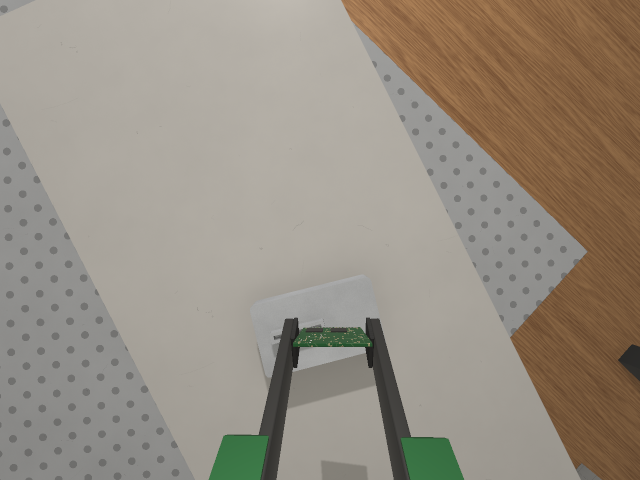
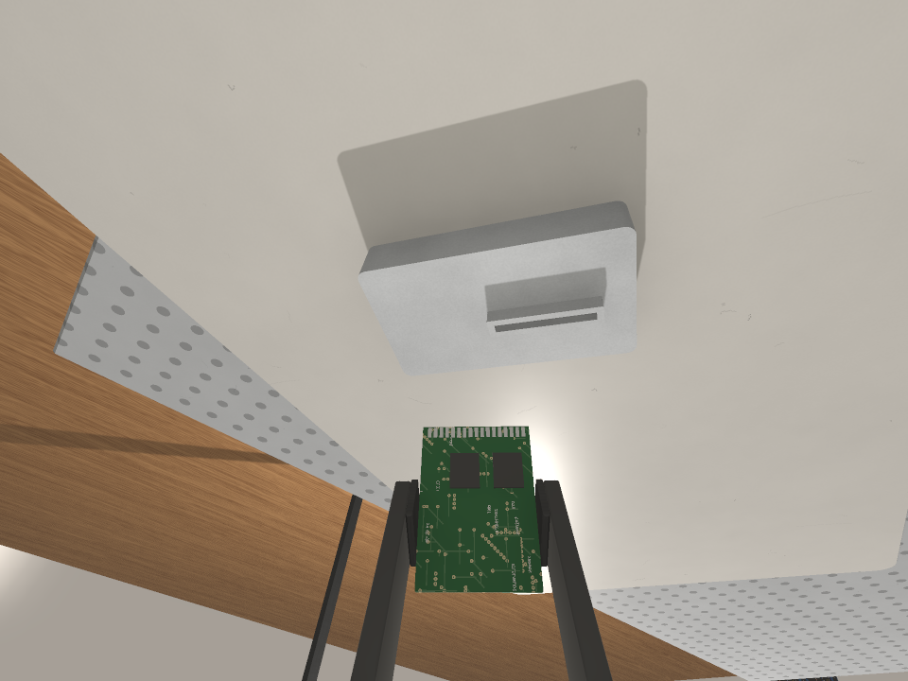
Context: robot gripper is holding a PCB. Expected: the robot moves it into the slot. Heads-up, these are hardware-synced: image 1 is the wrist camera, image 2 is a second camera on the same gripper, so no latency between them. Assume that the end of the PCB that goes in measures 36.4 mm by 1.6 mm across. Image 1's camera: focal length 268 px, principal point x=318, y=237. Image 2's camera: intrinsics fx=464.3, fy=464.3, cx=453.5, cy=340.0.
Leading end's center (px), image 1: x=331, y=328
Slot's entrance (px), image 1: x=297, y=332
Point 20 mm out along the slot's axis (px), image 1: x=296, y=342
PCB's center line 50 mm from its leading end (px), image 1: x=332, y=344
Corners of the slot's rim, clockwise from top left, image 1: x=273, y=336, x=320, y=324, x=321, y=328, x=274, y=340
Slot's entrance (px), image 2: x=544, y=322
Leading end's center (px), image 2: x=475, y=427
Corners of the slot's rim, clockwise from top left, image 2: x=494, y=325, x=596, y=312, x=597, y=319, x=496, y=332
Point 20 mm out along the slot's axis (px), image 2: x=547, y=361
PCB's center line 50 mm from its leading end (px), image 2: x=478, y=589
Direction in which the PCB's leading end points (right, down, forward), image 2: [0.01, -0.81, 0.58]
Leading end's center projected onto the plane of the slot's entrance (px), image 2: x=481, y=348
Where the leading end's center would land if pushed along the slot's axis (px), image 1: x=327, y=312
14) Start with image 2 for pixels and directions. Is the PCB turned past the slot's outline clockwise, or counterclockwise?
clockwise
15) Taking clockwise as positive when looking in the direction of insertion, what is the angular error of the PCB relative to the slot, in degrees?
13.0°
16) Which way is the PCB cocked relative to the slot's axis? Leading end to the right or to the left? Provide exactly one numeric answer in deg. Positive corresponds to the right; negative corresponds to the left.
-4.2
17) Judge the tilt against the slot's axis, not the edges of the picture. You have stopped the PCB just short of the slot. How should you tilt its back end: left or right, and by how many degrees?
Left, 4.2°
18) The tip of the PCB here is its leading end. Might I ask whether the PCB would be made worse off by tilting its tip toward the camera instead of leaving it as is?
Yes
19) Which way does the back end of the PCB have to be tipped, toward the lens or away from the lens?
Toward the lens
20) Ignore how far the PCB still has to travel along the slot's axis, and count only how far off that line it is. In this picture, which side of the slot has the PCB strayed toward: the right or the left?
It has strayed toward the left.
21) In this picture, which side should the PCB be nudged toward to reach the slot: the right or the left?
It should be nudged toward the right.
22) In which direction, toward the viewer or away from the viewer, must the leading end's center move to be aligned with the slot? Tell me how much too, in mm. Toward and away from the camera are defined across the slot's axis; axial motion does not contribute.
Toward, 14.3 mm
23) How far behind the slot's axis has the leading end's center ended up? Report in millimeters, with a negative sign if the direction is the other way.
14.3
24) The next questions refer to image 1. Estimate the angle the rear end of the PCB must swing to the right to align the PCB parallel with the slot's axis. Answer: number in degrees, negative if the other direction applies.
4.2
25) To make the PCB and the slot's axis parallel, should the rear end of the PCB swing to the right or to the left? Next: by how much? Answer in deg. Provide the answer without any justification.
Right, 4.2°
